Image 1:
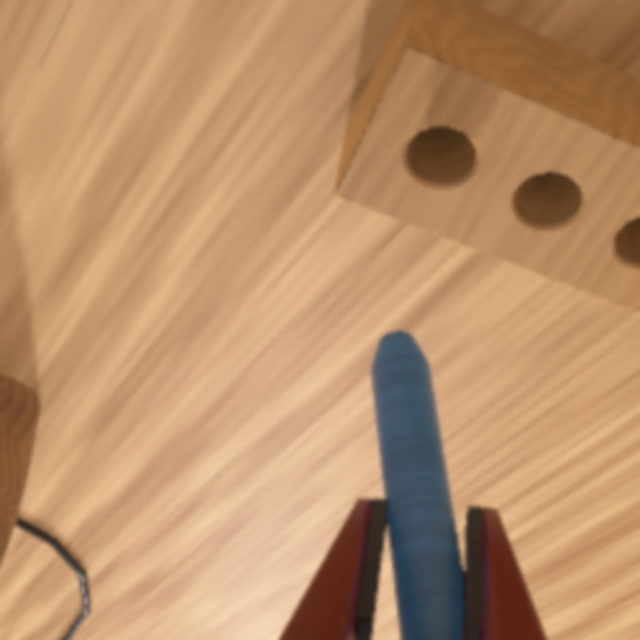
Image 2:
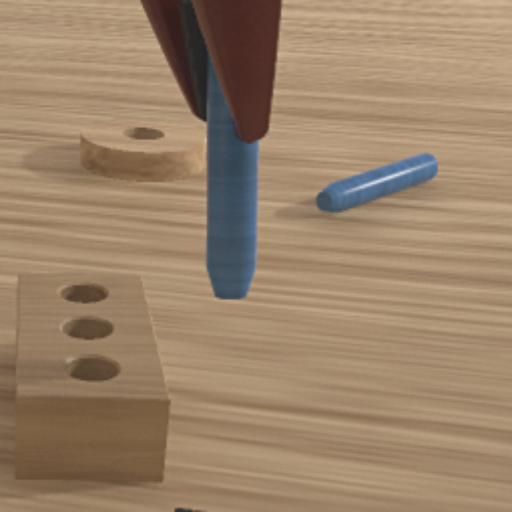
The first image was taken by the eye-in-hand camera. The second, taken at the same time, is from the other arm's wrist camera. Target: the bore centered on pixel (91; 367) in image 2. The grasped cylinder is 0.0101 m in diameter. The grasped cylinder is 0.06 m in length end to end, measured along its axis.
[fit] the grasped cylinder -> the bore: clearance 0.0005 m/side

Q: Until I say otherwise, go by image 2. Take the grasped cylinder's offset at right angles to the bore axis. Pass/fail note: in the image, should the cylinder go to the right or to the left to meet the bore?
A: To the left

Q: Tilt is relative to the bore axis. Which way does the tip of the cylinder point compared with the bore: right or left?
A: Right

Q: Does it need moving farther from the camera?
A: No.

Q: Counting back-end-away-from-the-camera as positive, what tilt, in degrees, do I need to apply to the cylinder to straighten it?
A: -9 degrees

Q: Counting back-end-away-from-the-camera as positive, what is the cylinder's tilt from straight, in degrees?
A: 9 degrees
